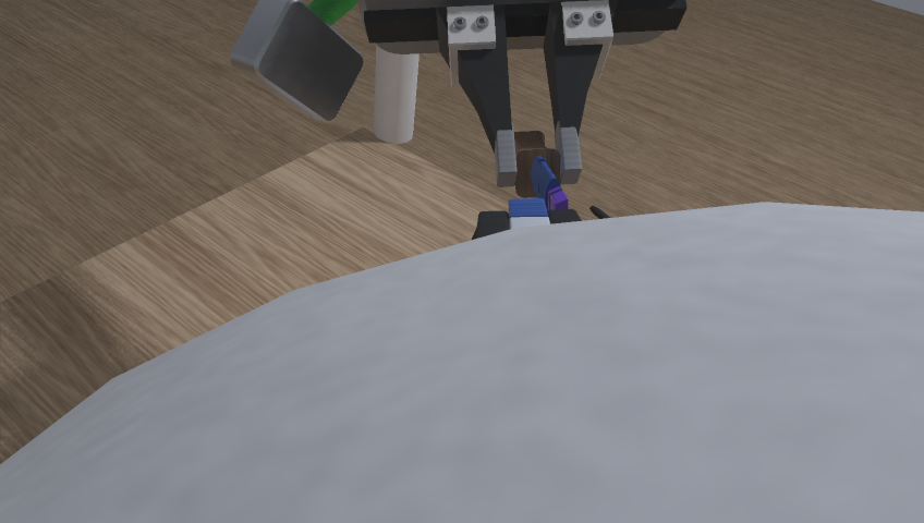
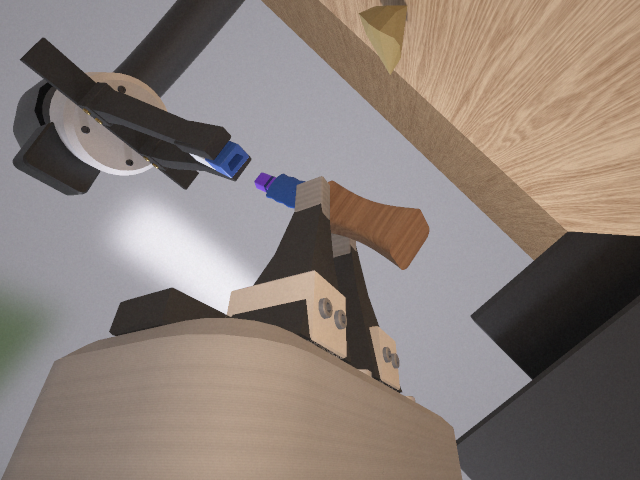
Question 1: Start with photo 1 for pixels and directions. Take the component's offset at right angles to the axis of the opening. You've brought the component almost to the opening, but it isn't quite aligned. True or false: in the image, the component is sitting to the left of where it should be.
False
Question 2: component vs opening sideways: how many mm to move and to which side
9.9 mm, left
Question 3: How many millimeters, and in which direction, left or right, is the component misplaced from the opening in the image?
9.9 mm, right
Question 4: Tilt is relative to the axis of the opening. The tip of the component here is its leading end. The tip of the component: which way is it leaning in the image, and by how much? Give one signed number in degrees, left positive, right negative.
-4°
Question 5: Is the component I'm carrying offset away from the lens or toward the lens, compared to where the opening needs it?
It's offset away from the lens.
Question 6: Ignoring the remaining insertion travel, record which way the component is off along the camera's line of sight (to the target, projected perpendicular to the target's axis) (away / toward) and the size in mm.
Away, 2.8 mm
